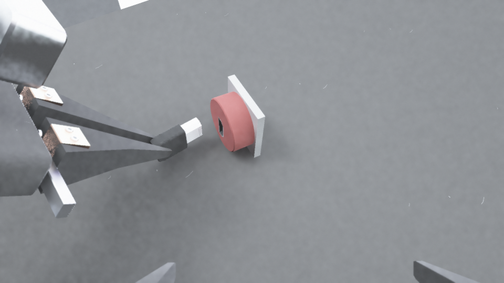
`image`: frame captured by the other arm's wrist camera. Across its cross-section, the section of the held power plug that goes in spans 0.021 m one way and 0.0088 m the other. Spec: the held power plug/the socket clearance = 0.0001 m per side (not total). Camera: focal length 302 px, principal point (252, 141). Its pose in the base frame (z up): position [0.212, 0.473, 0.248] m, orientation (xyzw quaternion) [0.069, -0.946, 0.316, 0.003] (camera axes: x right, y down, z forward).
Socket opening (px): (221, 128)
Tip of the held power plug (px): (199, 127)
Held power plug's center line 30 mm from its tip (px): (172, 142)
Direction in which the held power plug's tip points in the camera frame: [0.77, -0.48, 0.42]
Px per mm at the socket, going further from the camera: 0.3
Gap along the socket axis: 17.3 mm
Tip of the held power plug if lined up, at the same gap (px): (204, 134)
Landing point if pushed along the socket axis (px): (215, 121)
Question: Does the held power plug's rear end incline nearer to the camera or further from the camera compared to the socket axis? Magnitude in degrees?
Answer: Nearer, 8 degrees
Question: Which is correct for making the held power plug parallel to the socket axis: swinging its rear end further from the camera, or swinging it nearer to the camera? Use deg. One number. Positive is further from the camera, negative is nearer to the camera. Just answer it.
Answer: 8
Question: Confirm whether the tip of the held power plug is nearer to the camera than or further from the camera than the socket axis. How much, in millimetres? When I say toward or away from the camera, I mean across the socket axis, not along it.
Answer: Can't tell exactly from this view: somewhere between 3.0 mm nearer and 14.0 mm further. I'd look again from closer, or from another side.
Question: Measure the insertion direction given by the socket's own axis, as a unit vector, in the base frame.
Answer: [-0.81, -0.59, 0.00]
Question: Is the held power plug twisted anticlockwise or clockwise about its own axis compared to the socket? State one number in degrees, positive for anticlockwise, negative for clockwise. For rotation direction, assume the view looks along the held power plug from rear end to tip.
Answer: -2
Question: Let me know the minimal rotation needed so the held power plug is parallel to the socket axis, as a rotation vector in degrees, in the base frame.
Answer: [0, 1, -12]
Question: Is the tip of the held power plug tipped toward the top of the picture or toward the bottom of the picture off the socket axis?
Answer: Up
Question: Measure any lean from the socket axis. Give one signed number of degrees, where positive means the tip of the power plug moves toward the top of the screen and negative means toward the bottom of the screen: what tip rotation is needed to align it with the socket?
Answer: -9
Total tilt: 12 degrees
